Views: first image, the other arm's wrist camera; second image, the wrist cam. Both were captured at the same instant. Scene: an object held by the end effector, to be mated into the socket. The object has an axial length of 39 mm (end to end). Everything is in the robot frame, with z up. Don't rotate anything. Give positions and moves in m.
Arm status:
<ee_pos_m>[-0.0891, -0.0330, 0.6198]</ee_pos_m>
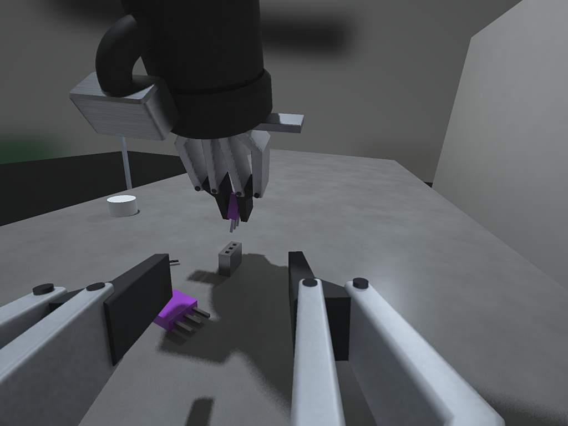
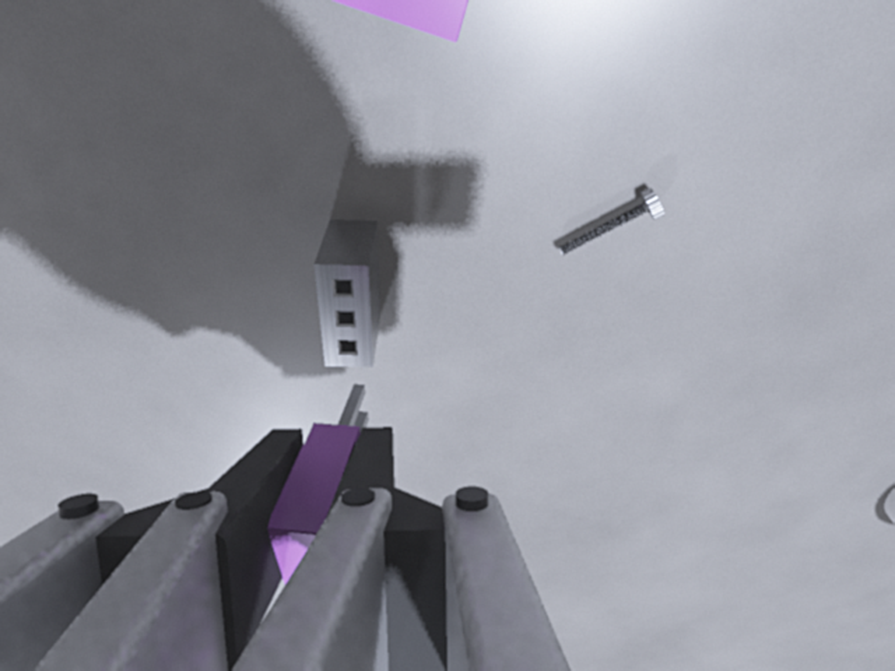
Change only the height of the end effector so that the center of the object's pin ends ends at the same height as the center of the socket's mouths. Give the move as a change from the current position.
[0.0000, 0.0000, -0.0116]
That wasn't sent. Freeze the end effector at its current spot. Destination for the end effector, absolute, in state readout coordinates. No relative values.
[-0.0891, -0.0330, 0.6198]
